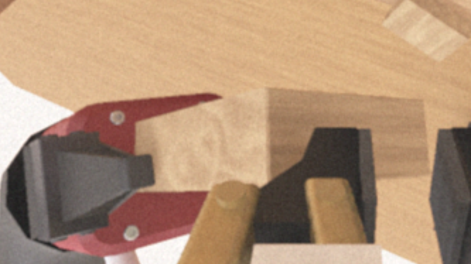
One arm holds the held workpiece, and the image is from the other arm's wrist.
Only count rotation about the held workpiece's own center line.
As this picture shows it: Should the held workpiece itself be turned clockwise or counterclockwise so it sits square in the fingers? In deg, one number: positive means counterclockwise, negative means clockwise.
8.1
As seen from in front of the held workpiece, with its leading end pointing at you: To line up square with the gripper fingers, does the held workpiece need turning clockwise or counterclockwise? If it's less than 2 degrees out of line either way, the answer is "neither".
Counterclockwise
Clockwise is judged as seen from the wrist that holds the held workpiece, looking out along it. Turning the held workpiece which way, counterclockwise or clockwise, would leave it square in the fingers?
Clockwise
